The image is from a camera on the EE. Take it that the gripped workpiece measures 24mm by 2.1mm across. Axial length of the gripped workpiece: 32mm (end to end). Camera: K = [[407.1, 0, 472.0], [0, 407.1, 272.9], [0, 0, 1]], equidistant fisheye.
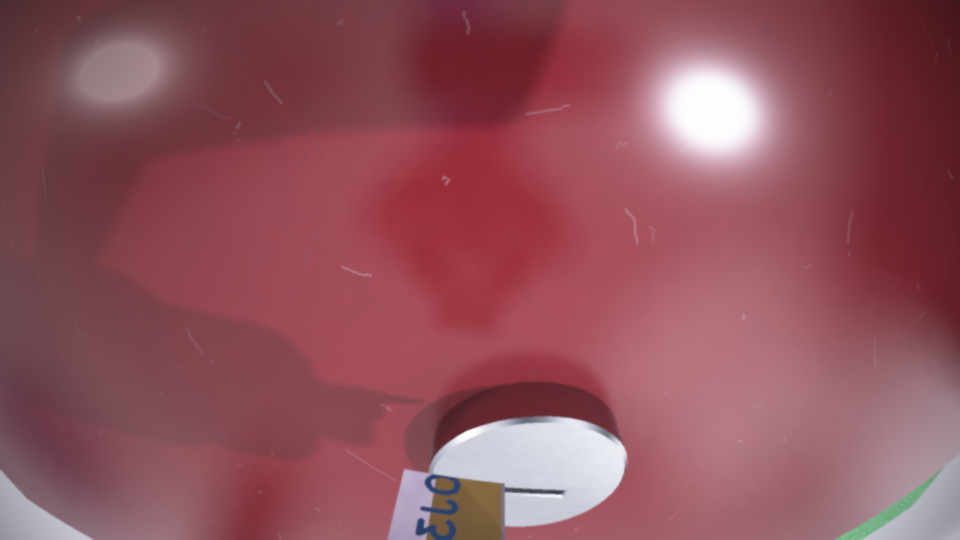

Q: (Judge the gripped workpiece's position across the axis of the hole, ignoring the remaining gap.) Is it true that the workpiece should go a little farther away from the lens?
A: Yes

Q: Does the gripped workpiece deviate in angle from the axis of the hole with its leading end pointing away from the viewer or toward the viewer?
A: Away

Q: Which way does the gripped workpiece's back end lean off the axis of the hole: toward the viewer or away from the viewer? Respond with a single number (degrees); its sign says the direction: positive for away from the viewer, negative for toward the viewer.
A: -6

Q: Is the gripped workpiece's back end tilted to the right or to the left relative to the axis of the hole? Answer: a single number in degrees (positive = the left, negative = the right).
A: 1

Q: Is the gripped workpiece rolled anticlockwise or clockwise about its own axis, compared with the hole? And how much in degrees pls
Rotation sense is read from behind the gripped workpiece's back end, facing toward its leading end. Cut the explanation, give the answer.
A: 0°

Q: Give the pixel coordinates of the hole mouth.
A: (526, 492)

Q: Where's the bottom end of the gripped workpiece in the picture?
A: (454, 479)

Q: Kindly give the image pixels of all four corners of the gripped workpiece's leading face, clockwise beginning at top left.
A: (404, 468), (504, 482), (503, 487), (404, 473)

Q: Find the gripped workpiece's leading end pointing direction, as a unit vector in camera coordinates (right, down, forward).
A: [0.05, -0.37, 0.93]

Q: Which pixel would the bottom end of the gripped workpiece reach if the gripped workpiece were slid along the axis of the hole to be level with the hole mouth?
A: (458, 428)

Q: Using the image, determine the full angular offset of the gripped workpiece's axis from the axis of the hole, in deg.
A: 6°
